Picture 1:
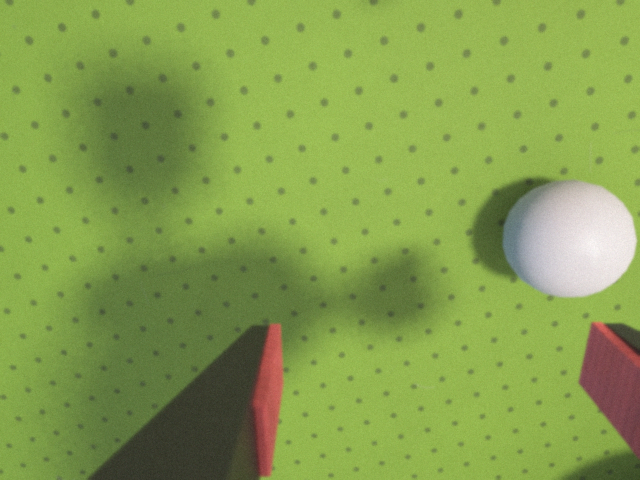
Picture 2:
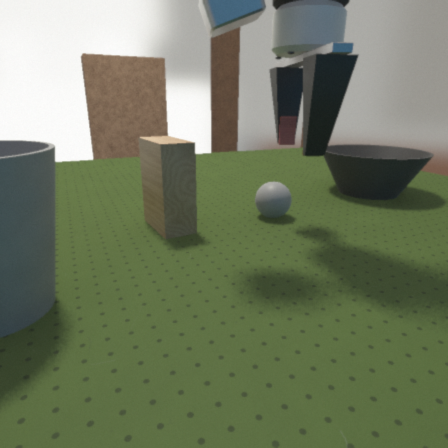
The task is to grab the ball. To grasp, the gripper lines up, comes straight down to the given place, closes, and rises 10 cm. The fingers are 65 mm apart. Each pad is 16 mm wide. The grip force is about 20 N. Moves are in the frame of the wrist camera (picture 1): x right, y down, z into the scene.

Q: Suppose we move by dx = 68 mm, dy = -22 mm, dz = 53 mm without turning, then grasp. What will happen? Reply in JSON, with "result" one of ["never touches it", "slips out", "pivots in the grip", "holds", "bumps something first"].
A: {"result": "holds"}
